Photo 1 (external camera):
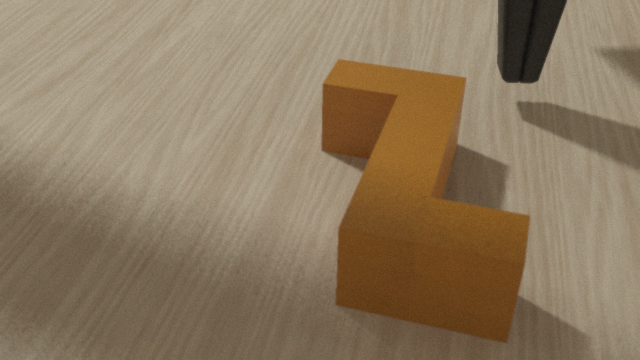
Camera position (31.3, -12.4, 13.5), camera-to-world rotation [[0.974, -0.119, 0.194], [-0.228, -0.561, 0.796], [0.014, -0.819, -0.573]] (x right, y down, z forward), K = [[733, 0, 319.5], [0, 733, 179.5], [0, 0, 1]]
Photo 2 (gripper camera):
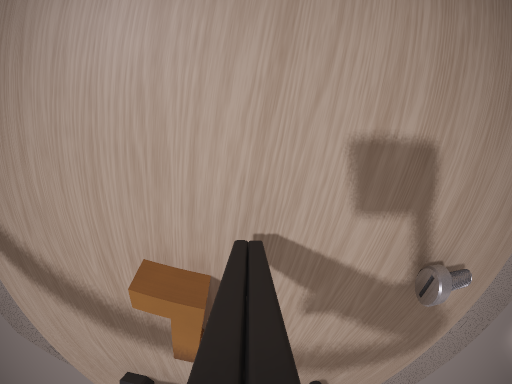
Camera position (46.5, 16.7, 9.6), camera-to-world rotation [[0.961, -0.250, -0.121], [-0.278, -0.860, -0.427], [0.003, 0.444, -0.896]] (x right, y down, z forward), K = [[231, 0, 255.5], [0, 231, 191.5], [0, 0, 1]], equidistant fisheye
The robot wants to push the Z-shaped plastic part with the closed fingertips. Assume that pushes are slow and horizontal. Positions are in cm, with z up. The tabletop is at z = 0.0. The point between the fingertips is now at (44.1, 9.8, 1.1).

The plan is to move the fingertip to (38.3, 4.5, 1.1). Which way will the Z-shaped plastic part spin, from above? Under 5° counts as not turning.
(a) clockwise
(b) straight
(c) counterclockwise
c

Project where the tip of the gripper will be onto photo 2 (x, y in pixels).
(190, 320)

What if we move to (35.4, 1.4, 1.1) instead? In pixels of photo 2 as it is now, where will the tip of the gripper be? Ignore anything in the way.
(177, 340)
